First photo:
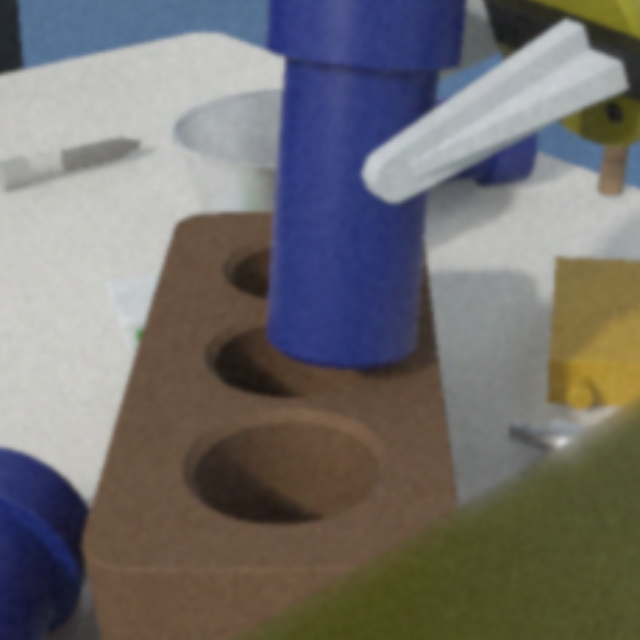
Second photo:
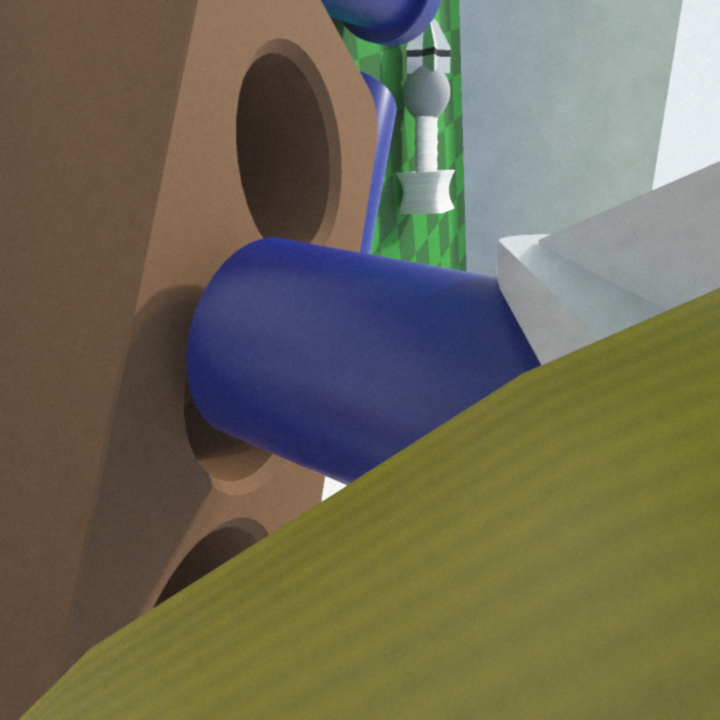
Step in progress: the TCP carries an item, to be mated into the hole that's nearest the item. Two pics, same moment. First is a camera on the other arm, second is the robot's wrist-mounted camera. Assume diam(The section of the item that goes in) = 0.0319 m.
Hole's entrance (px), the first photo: (293, 351)
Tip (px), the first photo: (341, 347)
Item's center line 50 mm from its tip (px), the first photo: (357, 115)
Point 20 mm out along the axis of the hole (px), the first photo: (289, 269)
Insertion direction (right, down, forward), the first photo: [-0.05, 0.94, 0.35]
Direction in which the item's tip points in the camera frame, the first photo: [-0.11, 0.98, 0.17]
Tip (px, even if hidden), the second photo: (256, 336)
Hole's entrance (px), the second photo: (259, 384)
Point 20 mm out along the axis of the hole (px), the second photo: (360, 397)
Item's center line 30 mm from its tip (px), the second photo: (424, 386)
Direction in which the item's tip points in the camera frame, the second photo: [-0.85, -0.25, 0.47]
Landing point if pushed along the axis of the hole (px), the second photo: (232, 333)
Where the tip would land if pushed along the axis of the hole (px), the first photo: (341, 366)
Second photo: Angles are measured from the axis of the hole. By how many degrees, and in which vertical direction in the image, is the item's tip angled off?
9° up
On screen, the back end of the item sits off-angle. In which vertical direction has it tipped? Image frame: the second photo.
Down
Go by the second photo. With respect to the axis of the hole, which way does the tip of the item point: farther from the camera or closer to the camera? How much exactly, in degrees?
Farther, 6°
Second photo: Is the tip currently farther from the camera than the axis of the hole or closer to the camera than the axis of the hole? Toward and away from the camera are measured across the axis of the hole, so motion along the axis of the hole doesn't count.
Closer
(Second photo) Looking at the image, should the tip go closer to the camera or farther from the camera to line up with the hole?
Farther
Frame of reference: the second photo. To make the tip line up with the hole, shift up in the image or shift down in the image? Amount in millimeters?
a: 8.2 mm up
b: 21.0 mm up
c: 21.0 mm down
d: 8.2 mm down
d
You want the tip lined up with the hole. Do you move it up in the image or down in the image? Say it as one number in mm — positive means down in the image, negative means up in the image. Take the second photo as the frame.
+8.2
